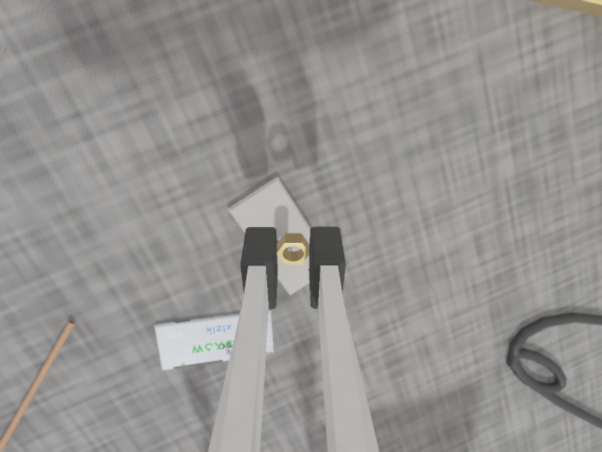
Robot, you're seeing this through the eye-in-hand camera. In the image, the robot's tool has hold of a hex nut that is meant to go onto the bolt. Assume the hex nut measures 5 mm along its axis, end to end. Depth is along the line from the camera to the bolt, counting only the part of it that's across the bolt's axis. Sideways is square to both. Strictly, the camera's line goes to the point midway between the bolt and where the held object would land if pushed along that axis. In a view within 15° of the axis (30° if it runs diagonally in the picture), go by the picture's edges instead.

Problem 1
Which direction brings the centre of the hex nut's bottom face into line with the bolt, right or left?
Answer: Left
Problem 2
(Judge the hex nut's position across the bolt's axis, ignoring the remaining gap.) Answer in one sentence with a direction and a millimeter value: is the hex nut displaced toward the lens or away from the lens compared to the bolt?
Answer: It is displaced 9.4 mm toward the lens.
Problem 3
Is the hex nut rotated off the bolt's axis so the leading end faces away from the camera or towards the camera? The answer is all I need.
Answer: Towards
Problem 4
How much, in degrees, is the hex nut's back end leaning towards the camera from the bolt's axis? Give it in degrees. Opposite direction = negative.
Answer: -17
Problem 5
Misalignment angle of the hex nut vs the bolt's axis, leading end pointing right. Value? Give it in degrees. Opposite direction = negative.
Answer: 16
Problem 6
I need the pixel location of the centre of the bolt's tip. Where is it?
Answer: (286, 256)
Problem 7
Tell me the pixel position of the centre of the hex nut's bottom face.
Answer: (293, 243)
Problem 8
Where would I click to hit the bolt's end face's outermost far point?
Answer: (289, 262)
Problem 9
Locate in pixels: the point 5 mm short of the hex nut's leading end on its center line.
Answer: (293, 253)
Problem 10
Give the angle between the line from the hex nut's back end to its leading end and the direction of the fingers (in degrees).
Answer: 0
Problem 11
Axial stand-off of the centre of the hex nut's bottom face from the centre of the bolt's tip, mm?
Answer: 14.4 mm
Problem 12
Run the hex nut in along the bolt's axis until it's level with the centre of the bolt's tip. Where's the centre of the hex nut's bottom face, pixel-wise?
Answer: (286, 231)
